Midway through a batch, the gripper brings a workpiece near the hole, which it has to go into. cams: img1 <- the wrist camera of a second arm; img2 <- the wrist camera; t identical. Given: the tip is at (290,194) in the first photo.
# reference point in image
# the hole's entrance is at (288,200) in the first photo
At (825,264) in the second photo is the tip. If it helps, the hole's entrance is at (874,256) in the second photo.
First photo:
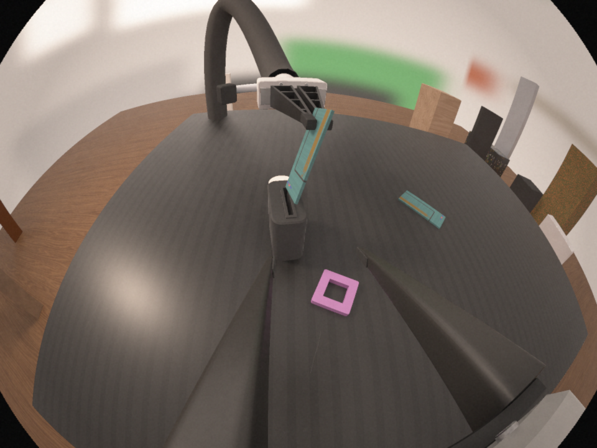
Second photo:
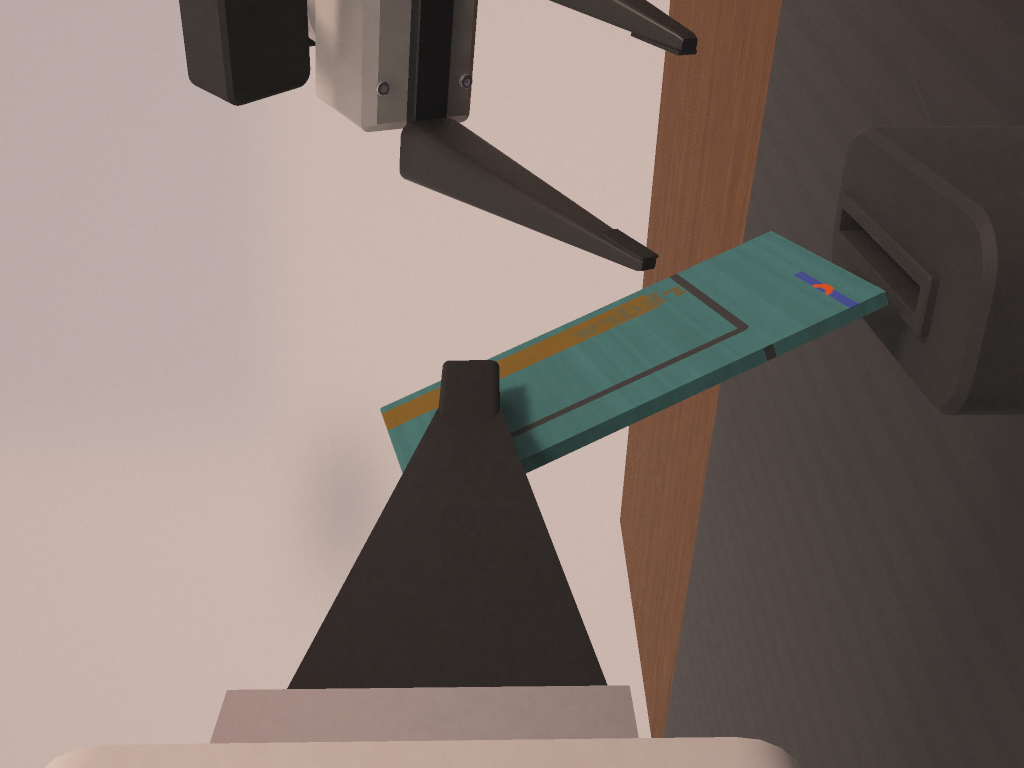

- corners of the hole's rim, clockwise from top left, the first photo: (282,187), (287,187), (293,214), (288,215)
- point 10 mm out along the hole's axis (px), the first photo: (288,192)
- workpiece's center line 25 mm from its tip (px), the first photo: (299,170)
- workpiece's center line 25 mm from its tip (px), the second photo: (703,320)
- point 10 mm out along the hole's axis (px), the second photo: (819,256)
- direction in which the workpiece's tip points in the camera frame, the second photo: [0.91, -0.41, 0.08]
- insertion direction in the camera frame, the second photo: [1.00, -0.01, 0.02]
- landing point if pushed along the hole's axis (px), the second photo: (868,263)
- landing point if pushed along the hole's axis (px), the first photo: (290,201)
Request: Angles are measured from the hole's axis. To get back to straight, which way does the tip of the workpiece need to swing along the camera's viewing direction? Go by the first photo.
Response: Away from the camera
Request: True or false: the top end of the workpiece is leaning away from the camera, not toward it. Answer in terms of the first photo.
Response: True
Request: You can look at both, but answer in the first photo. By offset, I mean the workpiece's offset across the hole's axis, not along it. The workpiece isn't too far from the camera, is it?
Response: No, it isn't.
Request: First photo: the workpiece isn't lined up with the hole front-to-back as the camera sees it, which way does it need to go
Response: back, away from the camera
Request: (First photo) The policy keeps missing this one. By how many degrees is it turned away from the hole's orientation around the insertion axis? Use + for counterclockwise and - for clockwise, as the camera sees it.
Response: 2°
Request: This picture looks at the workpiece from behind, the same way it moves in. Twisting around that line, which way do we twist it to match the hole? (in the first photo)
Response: Clockwise.
